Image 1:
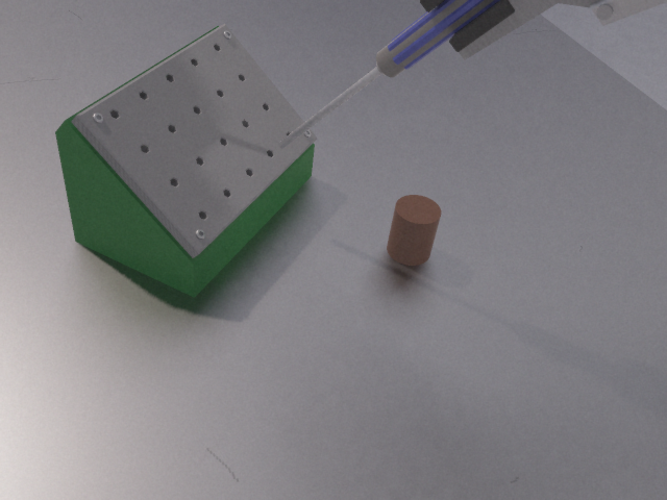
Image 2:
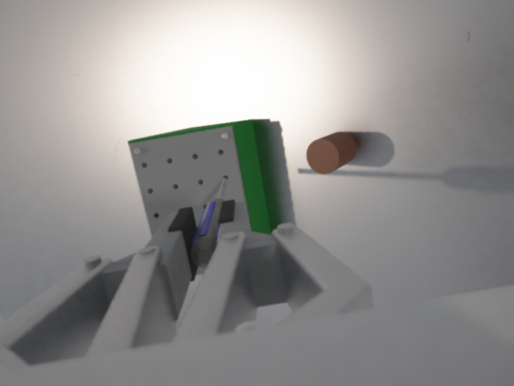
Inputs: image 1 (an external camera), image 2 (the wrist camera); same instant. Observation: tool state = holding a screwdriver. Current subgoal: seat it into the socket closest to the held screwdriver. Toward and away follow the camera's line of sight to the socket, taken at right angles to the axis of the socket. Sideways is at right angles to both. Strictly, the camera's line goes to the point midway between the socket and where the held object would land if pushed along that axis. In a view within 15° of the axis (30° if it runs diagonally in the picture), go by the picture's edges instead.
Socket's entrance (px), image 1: [270, 153]
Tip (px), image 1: [280, 145]
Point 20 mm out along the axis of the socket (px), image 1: [296, 133]
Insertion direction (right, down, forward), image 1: [-0.63, 0.34, 0.70]
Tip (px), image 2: [225, 180]
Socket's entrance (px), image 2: [225, 178]
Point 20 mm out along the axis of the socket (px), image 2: [224, 184]
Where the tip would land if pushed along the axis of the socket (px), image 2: [225, 178]
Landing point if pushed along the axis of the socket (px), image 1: [270, 153]
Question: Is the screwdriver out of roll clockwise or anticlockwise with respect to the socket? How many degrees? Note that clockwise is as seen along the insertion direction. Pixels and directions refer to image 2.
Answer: Unclear from this view: somewhere between 18° clockwise and 27° anticlockwise. A closer look or another angle would help.
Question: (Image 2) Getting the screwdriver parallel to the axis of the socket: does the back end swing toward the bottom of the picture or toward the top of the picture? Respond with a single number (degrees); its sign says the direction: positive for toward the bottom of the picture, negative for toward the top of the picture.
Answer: 0
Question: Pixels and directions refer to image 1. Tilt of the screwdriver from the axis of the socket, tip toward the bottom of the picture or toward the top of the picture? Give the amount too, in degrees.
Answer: 0°
